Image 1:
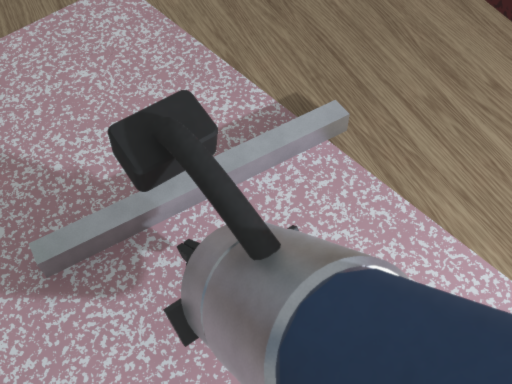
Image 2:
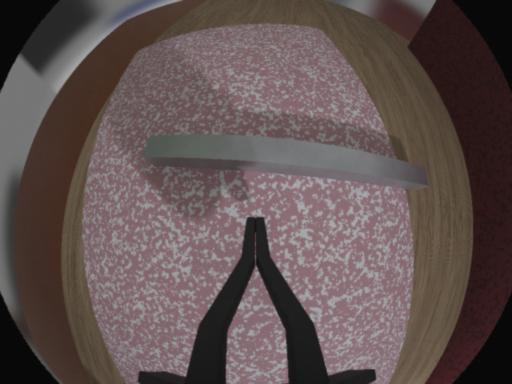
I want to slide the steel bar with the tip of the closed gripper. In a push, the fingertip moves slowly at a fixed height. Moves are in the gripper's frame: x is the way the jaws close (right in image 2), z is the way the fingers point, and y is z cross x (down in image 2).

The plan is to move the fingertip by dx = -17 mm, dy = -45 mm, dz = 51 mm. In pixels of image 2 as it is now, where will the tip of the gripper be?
(232, 131)

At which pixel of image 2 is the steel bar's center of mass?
(312, 160)

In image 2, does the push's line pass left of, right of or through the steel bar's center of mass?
Left of it

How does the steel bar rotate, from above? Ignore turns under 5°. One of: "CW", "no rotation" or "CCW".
CW

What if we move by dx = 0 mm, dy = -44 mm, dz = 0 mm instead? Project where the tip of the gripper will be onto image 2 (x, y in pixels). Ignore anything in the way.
(255, 159)

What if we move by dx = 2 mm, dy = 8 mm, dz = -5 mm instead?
(258, 236)
